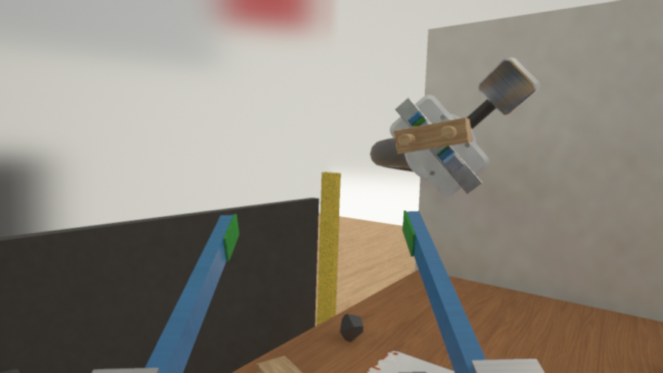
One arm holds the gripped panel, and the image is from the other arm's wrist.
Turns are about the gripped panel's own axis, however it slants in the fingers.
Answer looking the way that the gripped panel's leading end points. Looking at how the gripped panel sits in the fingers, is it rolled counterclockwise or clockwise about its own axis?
counterclockwise
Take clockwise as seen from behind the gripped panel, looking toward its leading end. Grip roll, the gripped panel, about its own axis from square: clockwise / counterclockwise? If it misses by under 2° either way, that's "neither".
counterclockwise
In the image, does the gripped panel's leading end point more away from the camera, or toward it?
toward
